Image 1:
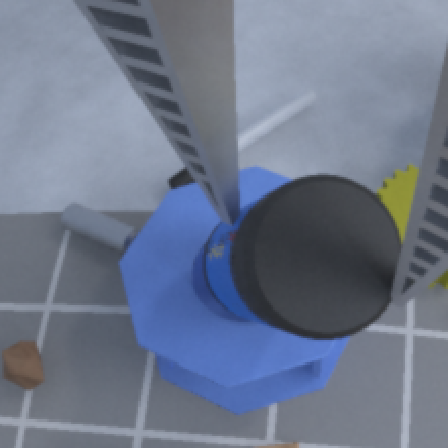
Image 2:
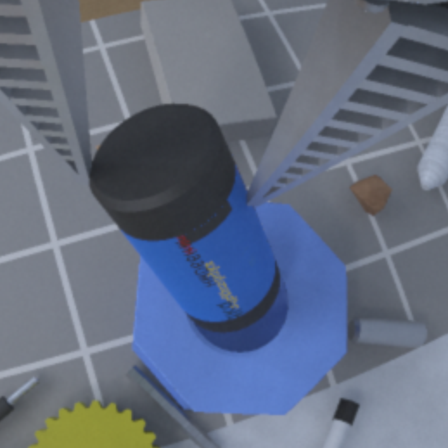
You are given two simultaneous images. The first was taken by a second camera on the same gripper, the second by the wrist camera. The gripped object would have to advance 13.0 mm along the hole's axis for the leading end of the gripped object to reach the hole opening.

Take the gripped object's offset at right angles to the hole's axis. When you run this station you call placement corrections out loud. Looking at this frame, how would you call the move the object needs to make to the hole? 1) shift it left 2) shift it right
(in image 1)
1

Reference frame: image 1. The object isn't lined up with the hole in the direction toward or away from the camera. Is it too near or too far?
Too near

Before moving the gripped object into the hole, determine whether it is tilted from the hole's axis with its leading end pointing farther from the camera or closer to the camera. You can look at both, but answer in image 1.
Farther

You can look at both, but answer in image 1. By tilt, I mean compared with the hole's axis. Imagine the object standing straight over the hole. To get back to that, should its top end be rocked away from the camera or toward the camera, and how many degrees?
Away from the camera, 30 degrees.

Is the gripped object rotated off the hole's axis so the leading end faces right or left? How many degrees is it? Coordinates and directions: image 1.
Left, 12°

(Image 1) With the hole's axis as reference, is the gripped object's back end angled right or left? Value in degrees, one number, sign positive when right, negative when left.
12
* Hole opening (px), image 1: [246, 269]
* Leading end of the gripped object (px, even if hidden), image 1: [257, 263]
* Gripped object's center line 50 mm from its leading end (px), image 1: [297, 259]
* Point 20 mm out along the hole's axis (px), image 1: [241, 241]
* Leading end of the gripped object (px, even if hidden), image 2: [231, 287]
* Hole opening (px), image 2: [240, 300]
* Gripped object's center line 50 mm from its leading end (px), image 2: [184, 207]
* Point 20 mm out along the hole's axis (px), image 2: [252, 290]
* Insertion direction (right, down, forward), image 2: [0.03, 0.29, 0.96]
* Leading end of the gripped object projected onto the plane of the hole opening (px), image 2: [224, 294]
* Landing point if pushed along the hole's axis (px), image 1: [259, 280]

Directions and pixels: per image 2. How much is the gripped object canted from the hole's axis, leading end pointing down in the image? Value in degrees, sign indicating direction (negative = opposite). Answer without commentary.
19

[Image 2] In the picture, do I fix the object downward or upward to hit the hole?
Fix it downward in the picture.
